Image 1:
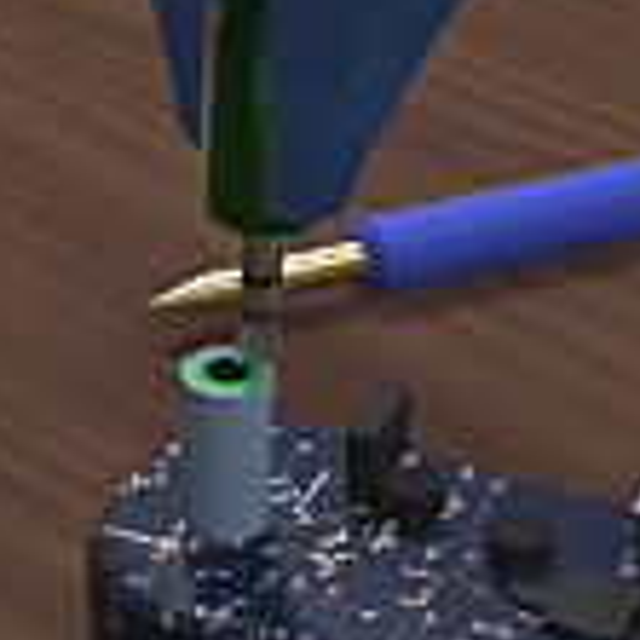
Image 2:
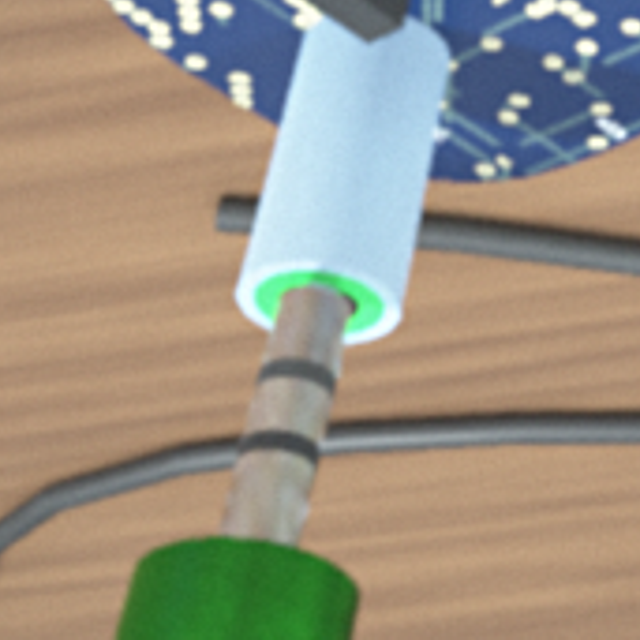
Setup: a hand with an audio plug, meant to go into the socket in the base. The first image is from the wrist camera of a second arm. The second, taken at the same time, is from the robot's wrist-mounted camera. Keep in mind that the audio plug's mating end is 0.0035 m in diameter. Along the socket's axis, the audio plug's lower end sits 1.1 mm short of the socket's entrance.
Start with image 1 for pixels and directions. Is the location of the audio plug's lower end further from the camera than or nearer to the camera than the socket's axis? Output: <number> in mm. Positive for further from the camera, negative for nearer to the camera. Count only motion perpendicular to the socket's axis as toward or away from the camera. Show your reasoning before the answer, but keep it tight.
Image 1: tip at (256, 356), socket at (227, 371)
Image 2: tip at (317, 297), socket at (319, 303)
Let g be the gap along the axis, d the offset away from image 1's camera, and s the offset to the right in image 1
s ≈ 2.5 mm
In image 1 it looks 1.3 mm out along the axis: 0.85 g + 0.53 d = 1.3
In image 2 it looks -0.1 mm across the axis (right is positive): -0.98 d + 0.21 s = -0.1
Solving: g = 1.1 mm, d = 0.6 mm
So: 0.6
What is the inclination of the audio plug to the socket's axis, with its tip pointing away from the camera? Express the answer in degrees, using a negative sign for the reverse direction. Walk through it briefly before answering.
Tip at (256, 356)
20 mm back along its center line: (268, 144)
If it were straight, that would be at (258, 145)
The difference has a component of 1.8 px further from the camera
At about 5.68 px/mm, that's 1.8 / 5.68 = 0.3 mm
Its rear end leans asin(0.3 / 20) = 1° that way, so its tip points nearer to the camera
So: -1
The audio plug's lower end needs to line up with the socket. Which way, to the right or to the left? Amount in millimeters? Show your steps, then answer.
Tip at (256, 356), socket at (227, 371)
Gap along the axis ≈ 1.1 mm
Pushed straight in, it lands at (256, 367)
Its miss has a component of 29.3 px to the right
Scale that way ≈ 11.78 px/mm
Offset = 29.3 / 11.78 = 2.5 mm
So: 2.5 mm left
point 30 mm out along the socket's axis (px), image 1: (228, 47)
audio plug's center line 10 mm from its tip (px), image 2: (269, 497)
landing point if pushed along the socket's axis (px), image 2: (322, 277)
